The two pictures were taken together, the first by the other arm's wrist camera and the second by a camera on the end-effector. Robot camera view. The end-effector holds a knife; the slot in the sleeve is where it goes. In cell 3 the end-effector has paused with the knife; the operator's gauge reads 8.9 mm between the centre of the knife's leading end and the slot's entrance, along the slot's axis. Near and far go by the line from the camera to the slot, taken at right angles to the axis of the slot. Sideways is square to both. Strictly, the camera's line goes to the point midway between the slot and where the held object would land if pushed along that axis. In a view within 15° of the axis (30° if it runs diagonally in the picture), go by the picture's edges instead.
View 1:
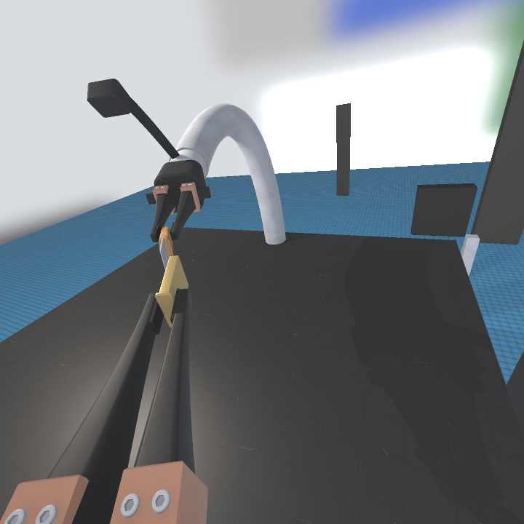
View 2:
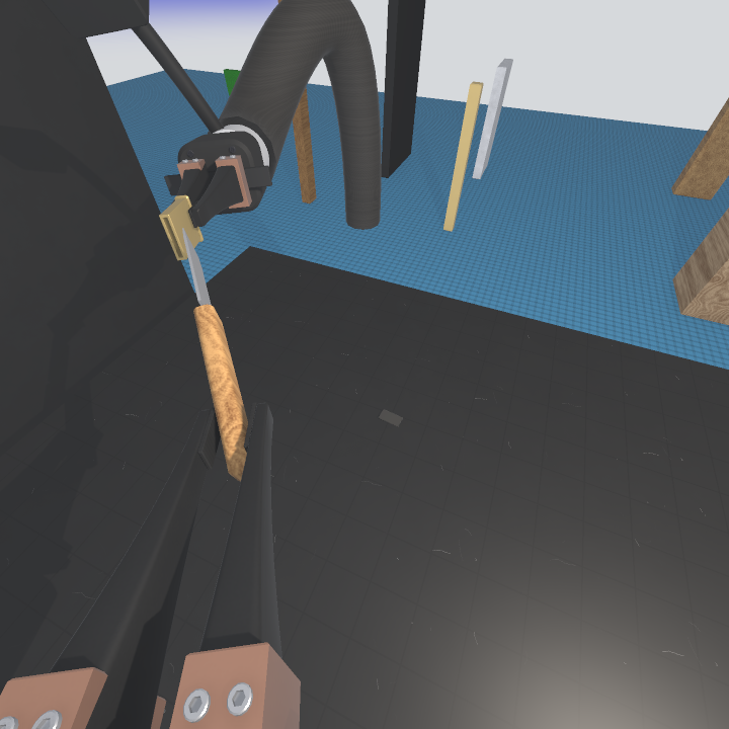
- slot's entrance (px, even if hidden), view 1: [179, 270]
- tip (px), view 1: [164, 265]
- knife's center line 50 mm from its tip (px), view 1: [165, 250]
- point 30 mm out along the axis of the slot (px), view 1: [185, 244]
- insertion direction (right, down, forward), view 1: [0.09, 0.63, -0.77]
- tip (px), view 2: [190, 243]
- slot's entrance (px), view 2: [173, 238]
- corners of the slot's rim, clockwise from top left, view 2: [162, 218], [167, 217], [183, 257], [179, 258]
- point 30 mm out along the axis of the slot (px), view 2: [155, 259]
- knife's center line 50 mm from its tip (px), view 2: [206, 309]
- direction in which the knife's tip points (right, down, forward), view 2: [-0.37, -0.81, 0.45]
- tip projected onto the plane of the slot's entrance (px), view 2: [195, 238]
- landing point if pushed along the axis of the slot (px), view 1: [161, 274]
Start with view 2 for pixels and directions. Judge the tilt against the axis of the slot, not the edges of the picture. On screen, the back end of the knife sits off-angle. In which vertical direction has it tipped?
Down
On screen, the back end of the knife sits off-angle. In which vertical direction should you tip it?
Up
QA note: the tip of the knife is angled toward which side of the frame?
Left
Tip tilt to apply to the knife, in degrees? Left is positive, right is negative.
-17°
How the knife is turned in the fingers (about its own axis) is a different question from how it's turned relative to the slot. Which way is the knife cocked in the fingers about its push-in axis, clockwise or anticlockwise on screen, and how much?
clockwise, 3°
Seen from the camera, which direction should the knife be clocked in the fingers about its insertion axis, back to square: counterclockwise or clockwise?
counterclockwise
